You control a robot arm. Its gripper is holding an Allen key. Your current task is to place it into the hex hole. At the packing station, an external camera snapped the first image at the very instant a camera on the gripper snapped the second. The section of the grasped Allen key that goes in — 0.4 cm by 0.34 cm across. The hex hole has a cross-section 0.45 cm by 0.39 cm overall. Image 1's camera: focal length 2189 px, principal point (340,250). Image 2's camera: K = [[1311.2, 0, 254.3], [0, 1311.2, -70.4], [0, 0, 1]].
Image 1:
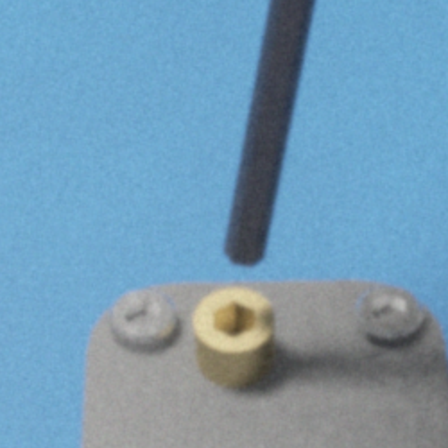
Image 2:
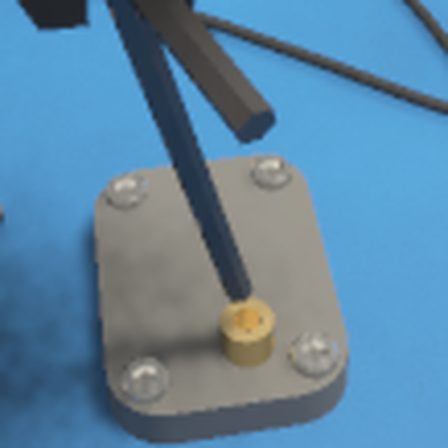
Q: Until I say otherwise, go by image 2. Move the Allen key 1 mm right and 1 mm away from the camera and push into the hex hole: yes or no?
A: No. Tilt the Allen key's back end 8° right and 14° away from the camera, pivoting on its leading end. Roll it 23° clockwise, as seen from its back end. Then make that move, and guide it straight in.
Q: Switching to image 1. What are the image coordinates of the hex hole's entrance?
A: (234,319)
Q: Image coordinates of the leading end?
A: (243,257)
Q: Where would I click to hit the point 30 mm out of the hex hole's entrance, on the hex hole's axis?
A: (227,96)
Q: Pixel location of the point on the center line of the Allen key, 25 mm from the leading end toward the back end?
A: (287,26)
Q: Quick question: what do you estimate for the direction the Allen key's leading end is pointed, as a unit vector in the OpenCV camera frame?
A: [-0.18, 0.80, 0.57]
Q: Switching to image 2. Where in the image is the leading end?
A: (239,291)
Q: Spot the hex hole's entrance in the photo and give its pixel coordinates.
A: (246,319)
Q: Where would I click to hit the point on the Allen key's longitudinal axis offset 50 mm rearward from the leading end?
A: (162,94)
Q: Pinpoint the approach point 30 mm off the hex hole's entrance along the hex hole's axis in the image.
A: (239,168)
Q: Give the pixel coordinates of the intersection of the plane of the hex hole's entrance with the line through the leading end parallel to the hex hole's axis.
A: (241,327)
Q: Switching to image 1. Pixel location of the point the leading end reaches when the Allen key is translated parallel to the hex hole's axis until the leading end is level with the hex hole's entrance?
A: (244,309)
